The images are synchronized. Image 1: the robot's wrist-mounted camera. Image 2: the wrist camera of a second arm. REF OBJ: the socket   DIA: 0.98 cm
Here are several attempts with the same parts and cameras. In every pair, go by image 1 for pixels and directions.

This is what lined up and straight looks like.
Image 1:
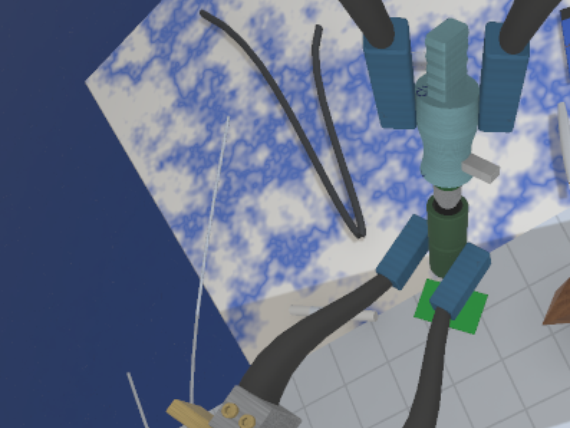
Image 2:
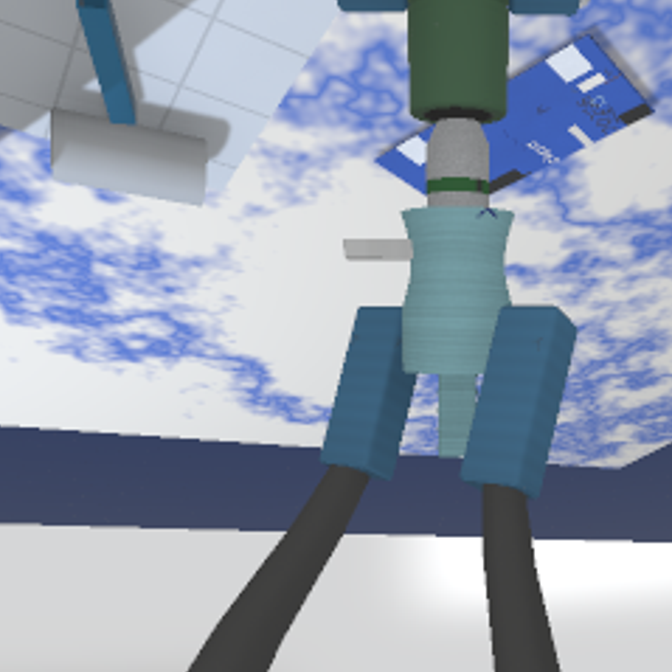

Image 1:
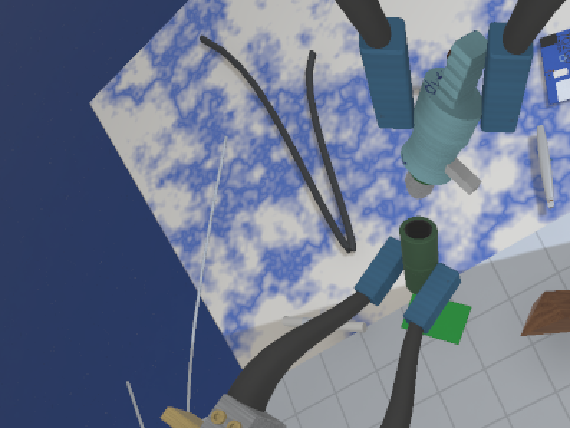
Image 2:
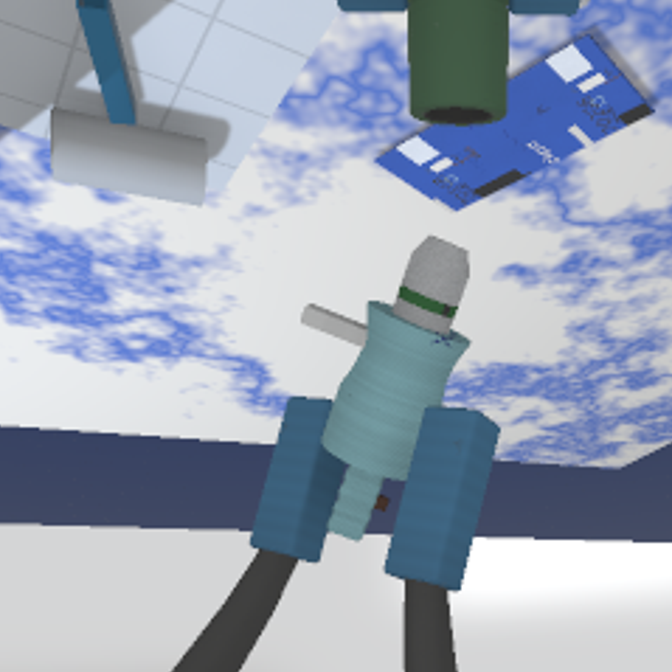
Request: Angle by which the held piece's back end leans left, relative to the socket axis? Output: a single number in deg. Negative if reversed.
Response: -20
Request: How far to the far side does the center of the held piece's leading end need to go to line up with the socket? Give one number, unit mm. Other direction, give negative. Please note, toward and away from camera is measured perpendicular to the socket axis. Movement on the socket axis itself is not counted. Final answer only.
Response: 2.1
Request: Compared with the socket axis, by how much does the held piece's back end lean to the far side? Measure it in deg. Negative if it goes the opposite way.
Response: -9

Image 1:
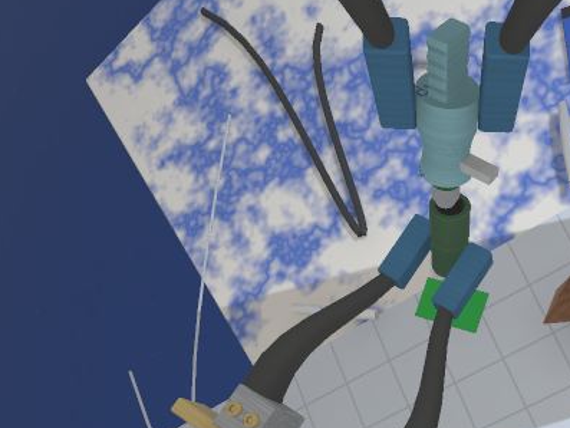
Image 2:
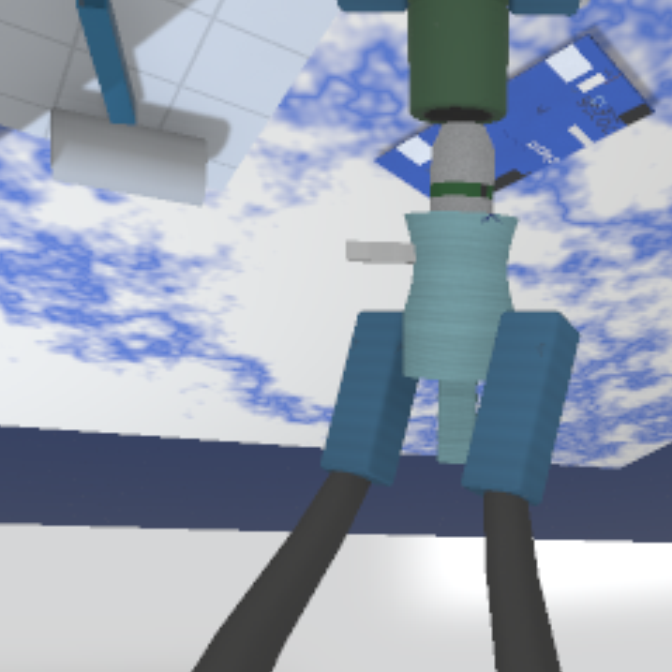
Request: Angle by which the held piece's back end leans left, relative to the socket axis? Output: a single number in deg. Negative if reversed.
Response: -1
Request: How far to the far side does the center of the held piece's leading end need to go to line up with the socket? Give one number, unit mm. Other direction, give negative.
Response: 0.8
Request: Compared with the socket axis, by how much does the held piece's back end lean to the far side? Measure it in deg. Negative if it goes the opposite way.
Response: 0
